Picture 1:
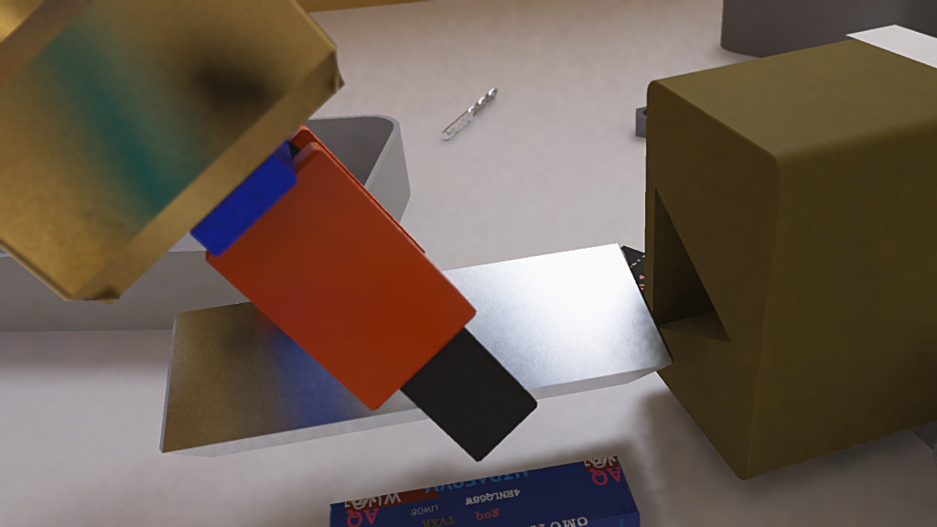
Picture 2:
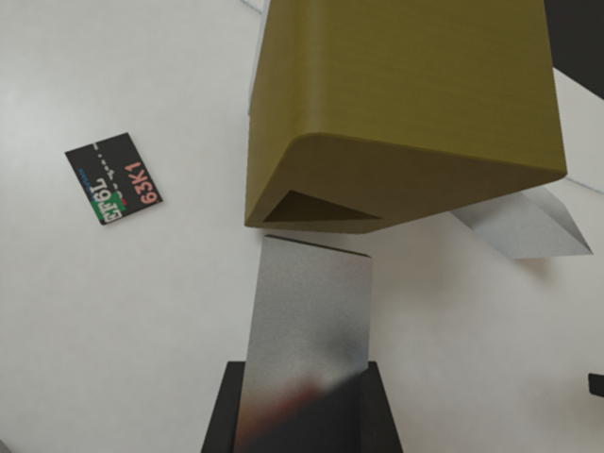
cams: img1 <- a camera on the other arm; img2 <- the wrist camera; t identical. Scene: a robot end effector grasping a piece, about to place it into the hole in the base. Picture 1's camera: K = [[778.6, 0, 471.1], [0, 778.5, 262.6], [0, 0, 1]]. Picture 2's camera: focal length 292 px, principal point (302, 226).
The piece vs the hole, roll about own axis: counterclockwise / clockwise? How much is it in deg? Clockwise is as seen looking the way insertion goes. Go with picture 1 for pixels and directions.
16 deg counterclockwise
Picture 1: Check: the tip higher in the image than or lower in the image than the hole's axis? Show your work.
Tip at (641, 329), hole at (676, 285)
Gap along the axis ≈ 10.0 mm
Pushed straight in, it lands at (676, 319)
Its miss has a component of 33.5 px down in the image
Scale that way ≈ 3.88 px/mm
Offset = 33.5 / 3.88 = 8.6 mm
=> lower
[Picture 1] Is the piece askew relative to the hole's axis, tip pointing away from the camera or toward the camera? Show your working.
If it were straight, the piece would be seen about 69° from end-on
It's seen about 73° from end-on
Its back end leans 73 - 69 = 4° away from the camera, so its tip points toward the camera
=> toward
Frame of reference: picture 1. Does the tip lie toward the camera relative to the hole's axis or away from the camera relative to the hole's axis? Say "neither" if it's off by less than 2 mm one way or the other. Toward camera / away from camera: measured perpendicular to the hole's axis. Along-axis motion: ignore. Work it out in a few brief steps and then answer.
Picture 1: tip at (641, 329), hole at (676, 285)
Picture 2: tip at (305, 247), hole at (313, 213)
Let g be the gap along the axis, d the offset away from picture 1's camera, and s the offset downward in picture 1
s ≈ 8.6 mm
In picture 1 it looks 11.5 mm out along the axis: 0.91 g + 0.41 d - 0.01 s = 11.5
In picture 2 it looks -2.6 mm across the axis (right is positive): -0.93 d + 0.36 s = -2.6
Solving: g = 10.0 mm, d = 6.1 mm
=> away
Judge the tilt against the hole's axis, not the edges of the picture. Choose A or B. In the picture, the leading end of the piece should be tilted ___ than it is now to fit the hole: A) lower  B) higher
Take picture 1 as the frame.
B
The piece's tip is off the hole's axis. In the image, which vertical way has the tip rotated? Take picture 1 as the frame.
Down
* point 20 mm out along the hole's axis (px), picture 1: (604, 303)
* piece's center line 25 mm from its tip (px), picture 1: (548, 344)
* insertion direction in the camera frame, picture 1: [0.96, -0.23, 0.17]
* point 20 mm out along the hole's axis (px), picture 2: (312, 277)
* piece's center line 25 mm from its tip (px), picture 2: (297, 323)
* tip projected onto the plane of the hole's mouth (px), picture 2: (305, 219)
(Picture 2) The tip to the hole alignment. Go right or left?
right
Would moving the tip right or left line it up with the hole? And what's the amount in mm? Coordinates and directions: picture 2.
2.5 mm right
